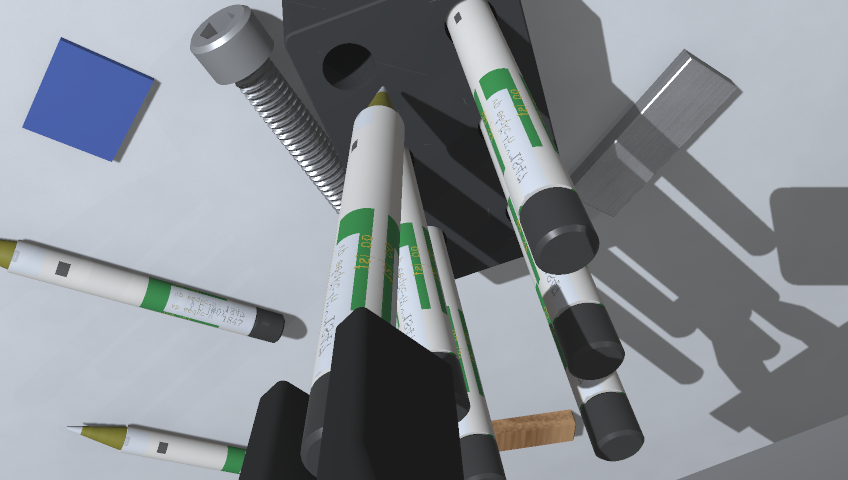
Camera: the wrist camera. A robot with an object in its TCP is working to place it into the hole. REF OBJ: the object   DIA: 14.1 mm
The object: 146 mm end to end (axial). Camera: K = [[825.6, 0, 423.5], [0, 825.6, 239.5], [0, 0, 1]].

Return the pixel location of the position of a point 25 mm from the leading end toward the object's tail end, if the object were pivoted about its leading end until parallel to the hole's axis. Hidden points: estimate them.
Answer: (393, 134)
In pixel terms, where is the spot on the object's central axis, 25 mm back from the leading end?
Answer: (379, 124)
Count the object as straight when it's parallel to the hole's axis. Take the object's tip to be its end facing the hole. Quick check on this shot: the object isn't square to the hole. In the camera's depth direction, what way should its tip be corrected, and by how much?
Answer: Toward the camera, 9°
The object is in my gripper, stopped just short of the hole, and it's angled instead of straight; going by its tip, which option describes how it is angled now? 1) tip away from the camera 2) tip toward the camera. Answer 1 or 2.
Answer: 1
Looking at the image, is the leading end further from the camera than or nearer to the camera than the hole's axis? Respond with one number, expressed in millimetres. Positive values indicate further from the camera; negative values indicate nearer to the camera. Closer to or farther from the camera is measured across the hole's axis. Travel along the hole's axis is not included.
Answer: 5.1
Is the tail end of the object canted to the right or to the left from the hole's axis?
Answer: Left
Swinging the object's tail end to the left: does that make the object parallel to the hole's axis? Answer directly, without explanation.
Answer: No
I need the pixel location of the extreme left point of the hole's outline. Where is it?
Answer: (322, 72)
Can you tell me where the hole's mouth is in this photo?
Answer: (349, 67)
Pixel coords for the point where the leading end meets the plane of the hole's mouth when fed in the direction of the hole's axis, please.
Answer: (380, 76)
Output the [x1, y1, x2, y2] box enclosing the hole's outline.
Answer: [322, 43, 375, 90]
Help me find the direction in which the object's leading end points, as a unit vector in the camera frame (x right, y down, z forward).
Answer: [0.00, -0.55, 0.83]
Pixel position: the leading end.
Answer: (383, 88)
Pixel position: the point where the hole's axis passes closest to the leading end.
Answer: (351, 79)
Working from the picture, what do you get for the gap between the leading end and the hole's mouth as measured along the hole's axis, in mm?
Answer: 7.4
